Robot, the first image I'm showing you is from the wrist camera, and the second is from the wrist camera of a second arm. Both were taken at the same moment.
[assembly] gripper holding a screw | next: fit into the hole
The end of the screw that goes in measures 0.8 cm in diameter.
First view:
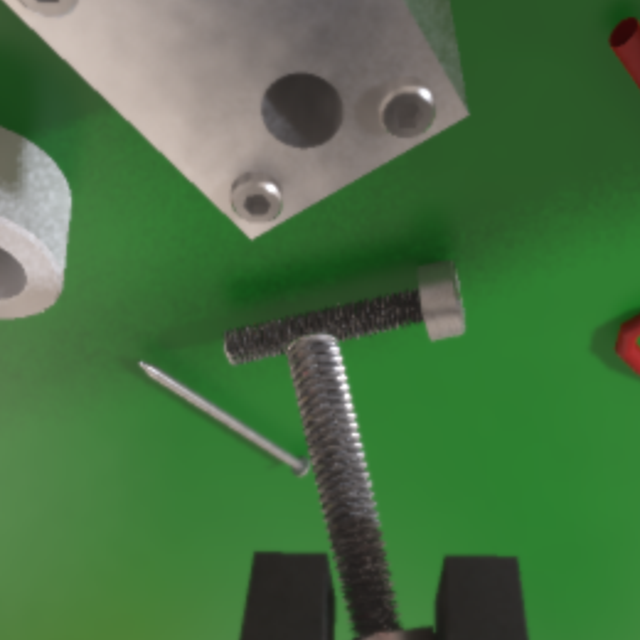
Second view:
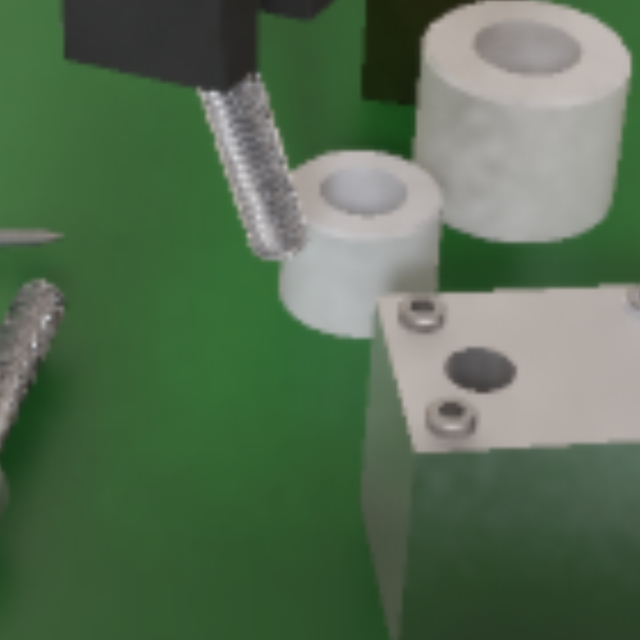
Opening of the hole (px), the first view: (302, 112)
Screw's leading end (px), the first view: (311, 345)
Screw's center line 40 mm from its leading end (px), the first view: (372, 610)
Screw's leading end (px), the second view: (281, 243)
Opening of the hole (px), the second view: (480, 369)
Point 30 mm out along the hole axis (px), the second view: (500, 178)
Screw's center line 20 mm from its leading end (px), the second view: (241, 121)
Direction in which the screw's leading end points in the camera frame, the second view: [0.19, 0.76, 0.62]
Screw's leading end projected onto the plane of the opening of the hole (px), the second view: (278, 300)
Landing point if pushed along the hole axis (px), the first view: (308, 294)

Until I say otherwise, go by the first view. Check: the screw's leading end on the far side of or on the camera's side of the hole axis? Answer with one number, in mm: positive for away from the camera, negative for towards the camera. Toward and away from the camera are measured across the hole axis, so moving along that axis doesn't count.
30

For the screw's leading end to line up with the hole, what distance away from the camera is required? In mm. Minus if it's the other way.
-30

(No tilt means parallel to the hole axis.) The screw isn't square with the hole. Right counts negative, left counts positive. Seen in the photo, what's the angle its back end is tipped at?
-9°

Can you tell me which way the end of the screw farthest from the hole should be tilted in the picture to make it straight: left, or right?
Left

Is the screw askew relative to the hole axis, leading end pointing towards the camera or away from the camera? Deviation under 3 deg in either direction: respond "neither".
Towards

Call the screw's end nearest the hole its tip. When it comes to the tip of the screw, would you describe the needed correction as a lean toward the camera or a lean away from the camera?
Away
